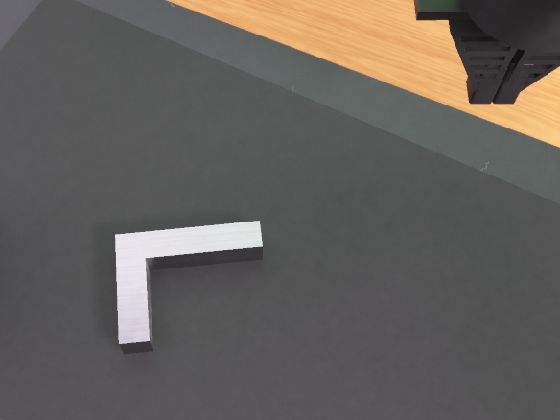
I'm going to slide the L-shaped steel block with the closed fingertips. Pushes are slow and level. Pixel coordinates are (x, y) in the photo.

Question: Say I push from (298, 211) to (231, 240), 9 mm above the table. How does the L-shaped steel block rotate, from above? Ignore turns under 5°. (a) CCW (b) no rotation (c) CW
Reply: b
